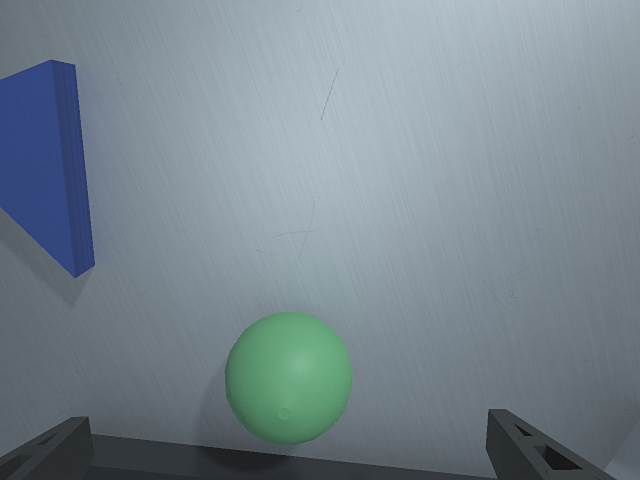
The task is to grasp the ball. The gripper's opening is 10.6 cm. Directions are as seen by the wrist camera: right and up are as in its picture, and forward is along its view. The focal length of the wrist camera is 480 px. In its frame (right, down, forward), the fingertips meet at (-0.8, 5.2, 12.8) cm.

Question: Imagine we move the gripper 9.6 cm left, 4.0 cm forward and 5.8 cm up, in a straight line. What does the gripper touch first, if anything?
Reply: Nothing

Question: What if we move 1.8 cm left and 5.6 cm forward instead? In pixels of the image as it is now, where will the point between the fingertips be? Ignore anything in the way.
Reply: (252, 373)

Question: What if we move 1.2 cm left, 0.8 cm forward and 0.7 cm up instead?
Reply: (249, 398)
